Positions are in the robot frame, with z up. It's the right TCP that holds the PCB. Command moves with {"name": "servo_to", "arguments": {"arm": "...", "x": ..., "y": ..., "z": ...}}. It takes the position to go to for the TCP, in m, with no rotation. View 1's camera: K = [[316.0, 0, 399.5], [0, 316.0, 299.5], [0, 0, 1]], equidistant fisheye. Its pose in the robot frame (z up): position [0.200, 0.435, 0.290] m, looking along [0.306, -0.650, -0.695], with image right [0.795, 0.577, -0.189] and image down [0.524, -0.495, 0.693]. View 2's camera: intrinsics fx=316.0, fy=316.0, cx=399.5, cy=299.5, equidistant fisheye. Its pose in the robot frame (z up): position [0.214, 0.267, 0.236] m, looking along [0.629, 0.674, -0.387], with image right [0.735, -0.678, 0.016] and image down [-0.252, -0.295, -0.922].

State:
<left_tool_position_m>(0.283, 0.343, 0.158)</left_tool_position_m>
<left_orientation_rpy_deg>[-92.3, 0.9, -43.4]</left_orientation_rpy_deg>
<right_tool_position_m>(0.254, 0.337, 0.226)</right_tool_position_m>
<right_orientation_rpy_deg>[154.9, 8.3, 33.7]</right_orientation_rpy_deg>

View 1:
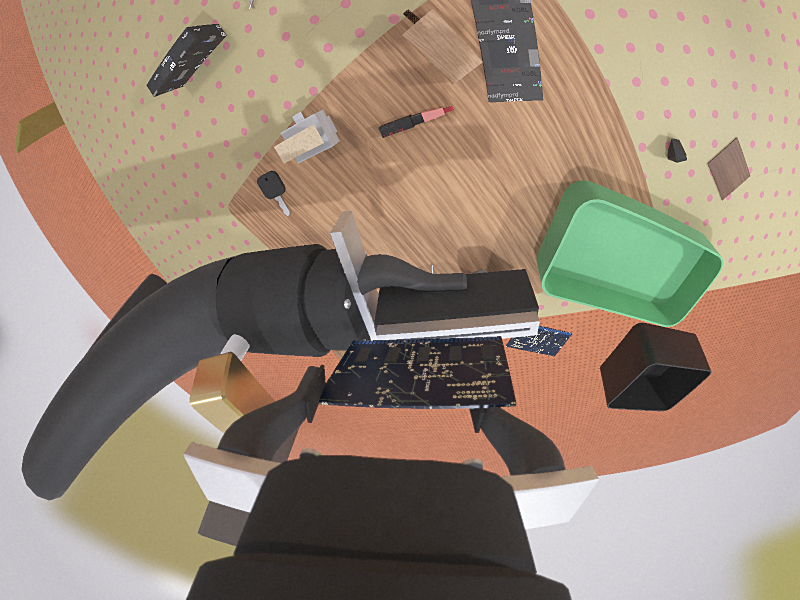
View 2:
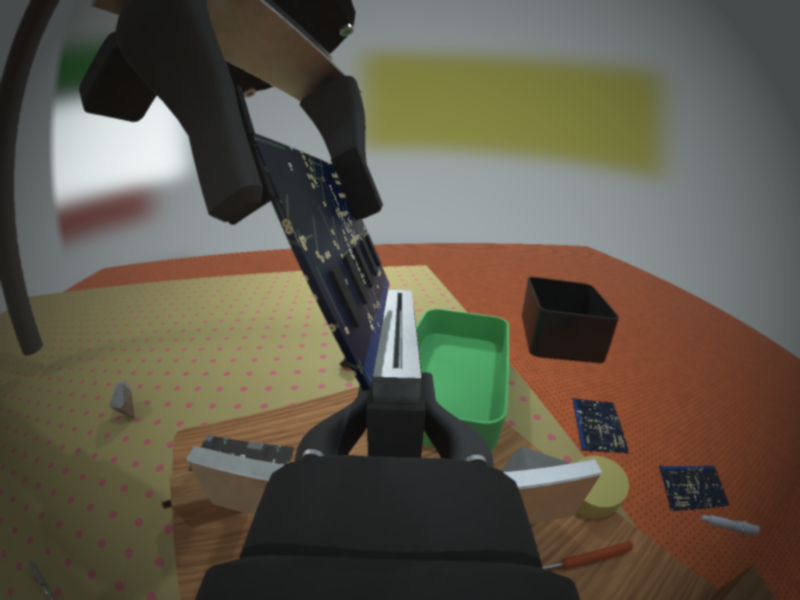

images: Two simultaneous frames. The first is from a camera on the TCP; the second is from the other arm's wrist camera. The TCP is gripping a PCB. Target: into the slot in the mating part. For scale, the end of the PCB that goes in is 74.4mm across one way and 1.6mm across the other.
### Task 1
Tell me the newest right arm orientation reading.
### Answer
[154.9, 8.3, 33.7]
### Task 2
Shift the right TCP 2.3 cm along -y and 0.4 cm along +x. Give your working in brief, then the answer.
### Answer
Now at (0.254, 0.337, 0.226)
Move by (0.004, -0.023, 0.000)
x: 0.254 + 0.004 = 0.258
y: 0.337 - 0.023 = 0.314
z: 0.226 + 0.000 = 0.226
Answer: {"name": "servo_to", "arguments": {"arm": "right", "x": 0.258, "y": 0.314, "z": 0.226}}
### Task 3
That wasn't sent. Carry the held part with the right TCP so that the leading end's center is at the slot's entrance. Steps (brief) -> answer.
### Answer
Now at (0.254, 0.337, 0.226)
Move by (0.014, 0.008, -0.007)
x: 0.254 + 0.014 = 0.268
y: 0.337 + 0.008 = 0.345
z: 0.226 - 0.007 = 0.219
Answer: {"name": "servo_to", "arguments": {"arm": "right", "x": 0.268, "y": 0.345, "z": 0.219}}
